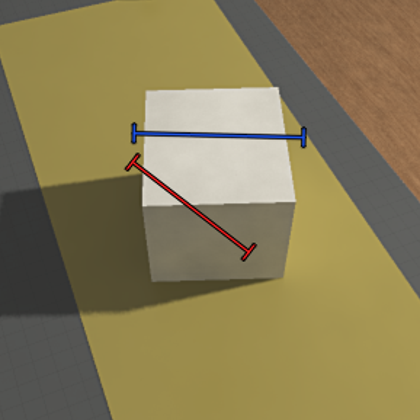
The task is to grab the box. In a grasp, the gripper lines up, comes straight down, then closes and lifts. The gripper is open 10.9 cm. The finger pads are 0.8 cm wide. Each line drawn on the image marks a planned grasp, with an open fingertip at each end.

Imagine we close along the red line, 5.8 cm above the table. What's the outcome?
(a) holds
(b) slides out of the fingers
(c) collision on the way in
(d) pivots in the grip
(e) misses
b
